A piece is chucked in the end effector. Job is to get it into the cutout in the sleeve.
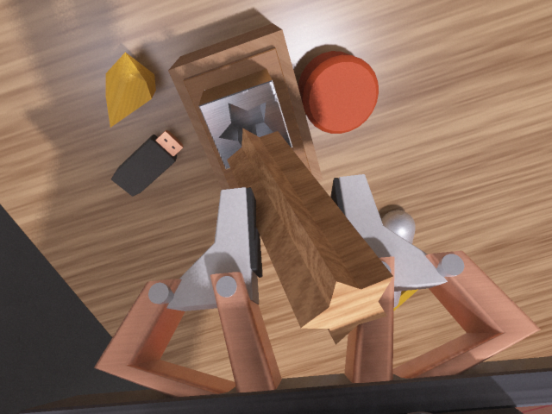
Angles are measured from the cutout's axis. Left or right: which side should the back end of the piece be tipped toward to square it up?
Left
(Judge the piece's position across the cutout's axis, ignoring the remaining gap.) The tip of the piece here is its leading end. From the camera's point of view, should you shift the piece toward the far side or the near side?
The far side
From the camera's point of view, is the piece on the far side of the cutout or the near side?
The near side
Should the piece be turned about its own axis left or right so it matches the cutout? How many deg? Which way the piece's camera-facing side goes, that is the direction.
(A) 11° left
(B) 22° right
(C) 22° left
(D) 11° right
A
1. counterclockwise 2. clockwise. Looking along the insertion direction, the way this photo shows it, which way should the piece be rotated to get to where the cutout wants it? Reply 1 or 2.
1
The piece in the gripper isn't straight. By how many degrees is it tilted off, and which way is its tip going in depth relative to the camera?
6°, tip toward the camera
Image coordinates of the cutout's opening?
(247, 127)
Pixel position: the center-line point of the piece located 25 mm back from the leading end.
(279, 190)
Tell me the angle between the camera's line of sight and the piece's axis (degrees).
30
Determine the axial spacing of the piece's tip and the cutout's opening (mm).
29
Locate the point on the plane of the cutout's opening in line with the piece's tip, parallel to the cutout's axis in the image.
(252, 125)
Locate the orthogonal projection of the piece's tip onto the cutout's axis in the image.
(251, 155)
